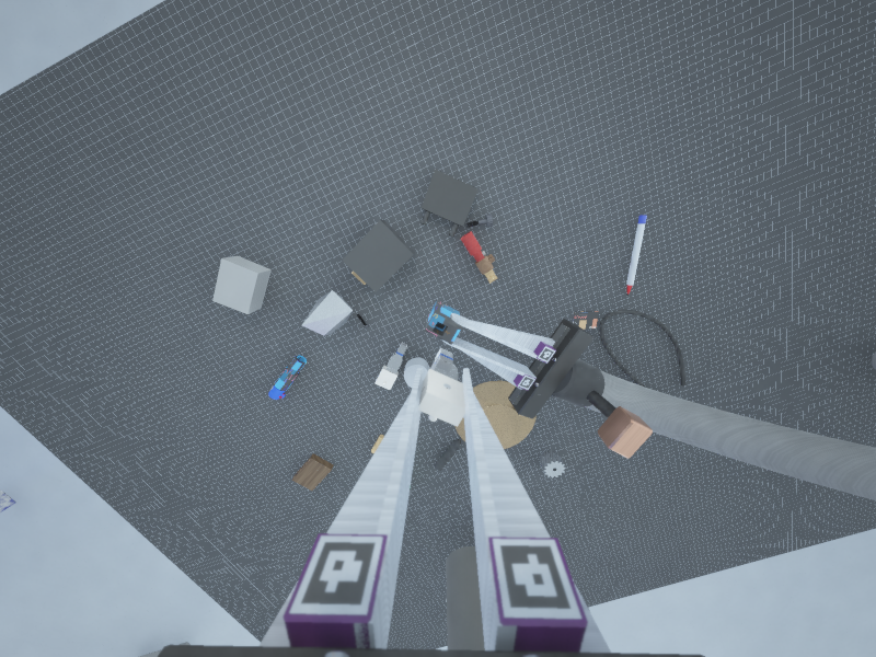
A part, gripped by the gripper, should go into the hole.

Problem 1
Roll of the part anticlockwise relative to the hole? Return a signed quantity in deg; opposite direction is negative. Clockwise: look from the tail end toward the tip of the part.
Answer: +2
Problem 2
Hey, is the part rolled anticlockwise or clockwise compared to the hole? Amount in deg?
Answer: Anticlockwise, 2°
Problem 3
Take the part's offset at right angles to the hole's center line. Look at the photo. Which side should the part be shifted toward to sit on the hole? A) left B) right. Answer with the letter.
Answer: A
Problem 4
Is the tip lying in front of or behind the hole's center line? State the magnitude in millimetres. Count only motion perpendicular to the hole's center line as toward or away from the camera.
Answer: Behind, 1.5 mm
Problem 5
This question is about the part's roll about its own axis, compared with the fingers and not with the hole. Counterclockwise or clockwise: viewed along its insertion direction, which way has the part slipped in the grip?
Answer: It has slipped clockwise in the grip.
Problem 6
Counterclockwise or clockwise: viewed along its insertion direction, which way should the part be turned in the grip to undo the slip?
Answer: It should be turned counterclockwise in the grip.
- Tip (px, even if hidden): [443, 354]
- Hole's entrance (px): [440, 328]
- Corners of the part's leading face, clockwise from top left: [441, 348], [450, 352], [445, 360], [437, 356]
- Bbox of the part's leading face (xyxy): [437, 348, 450, 360]
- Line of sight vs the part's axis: 23°
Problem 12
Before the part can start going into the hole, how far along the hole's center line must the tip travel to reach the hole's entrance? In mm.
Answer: Can't tell exactly from this far: about 37 to 64 mm. A closer look would help.
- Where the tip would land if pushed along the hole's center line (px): [444, 330]
